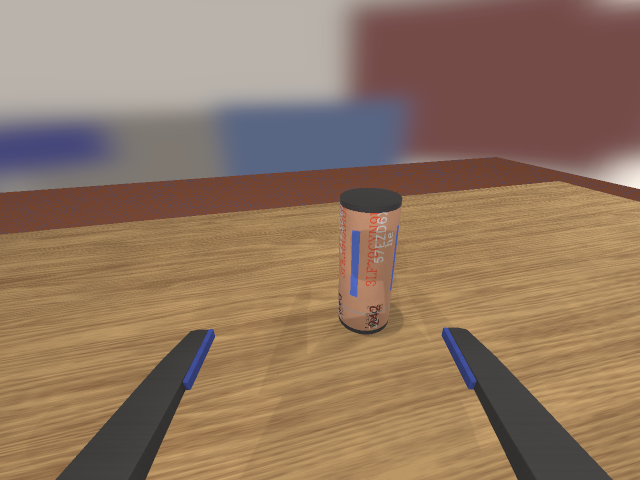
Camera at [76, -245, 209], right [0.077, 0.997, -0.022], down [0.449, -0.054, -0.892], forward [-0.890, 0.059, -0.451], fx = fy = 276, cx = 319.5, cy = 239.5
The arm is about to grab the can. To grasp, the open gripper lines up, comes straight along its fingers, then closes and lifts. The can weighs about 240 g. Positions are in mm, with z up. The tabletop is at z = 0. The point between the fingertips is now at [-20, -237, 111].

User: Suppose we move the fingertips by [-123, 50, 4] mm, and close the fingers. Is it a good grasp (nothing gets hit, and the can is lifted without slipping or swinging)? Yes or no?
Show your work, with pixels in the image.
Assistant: Open fingertips: [308, 219] and [431, 217]
Their height above the table: 116 mm
Way in: clear.
The fingers overlap it by 20 mm from their tips.
Width at the pads: 50 mm
Once gripped, the pads press on it about 15° from head-on.
Weight: about 240 g
Center of mass: [366, 262]
The pads can hold that.
Answer: Yes

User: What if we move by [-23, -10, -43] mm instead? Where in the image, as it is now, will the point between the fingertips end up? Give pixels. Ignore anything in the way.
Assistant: [308, 357]

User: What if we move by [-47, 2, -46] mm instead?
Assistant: [323, 329]
